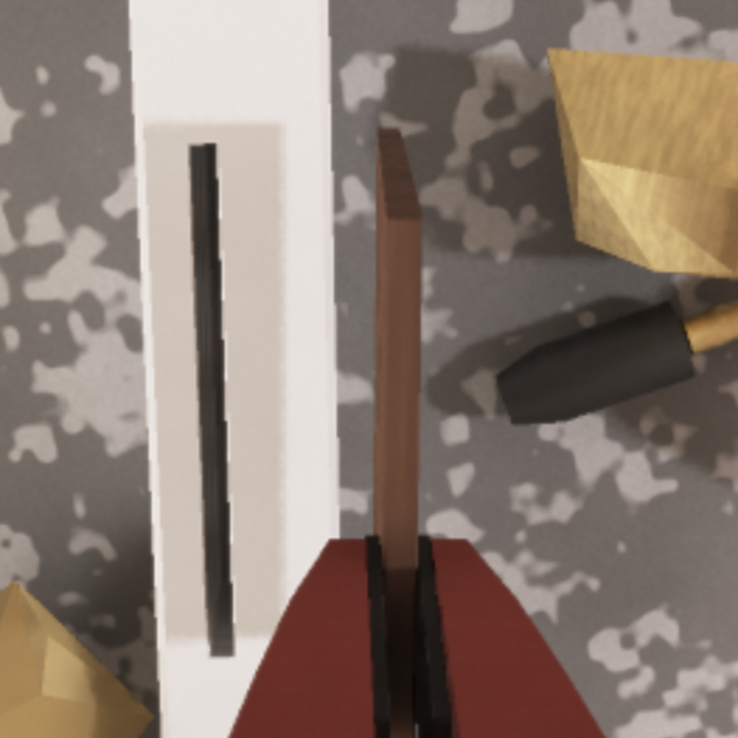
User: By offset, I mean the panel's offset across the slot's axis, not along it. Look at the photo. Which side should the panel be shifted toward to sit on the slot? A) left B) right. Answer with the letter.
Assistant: A
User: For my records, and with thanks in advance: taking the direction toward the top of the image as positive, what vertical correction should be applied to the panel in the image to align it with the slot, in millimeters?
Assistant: -3.1 mm
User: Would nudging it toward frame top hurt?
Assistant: Yes
